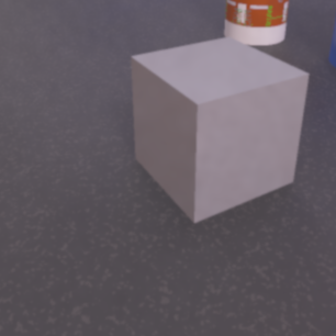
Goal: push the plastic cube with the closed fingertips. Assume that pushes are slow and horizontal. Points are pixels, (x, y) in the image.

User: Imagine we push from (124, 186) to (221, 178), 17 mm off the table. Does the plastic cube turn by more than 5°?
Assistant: Yes
